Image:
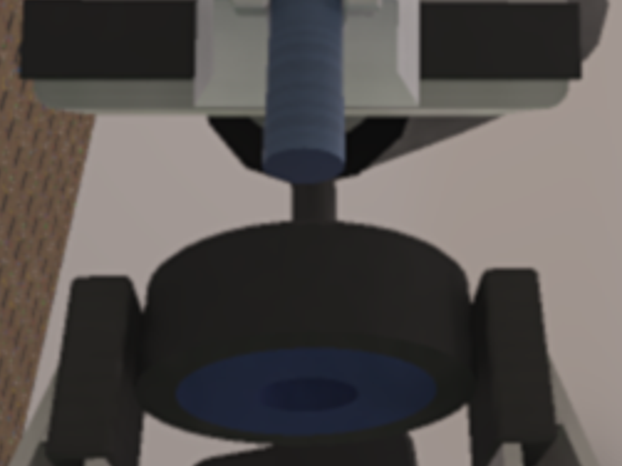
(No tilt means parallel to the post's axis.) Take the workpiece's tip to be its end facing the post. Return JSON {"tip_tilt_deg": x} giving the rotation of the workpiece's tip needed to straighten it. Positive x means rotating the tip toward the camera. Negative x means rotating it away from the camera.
{"tip_tilt_deg": 4}

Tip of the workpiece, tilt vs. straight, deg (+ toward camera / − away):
-4°

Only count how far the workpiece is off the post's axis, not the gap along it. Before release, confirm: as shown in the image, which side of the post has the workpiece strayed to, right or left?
Right

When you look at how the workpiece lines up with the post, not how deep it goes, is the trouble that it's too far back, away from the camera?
Yes

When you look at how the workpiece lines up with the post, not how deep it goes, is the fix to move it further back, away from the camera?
No
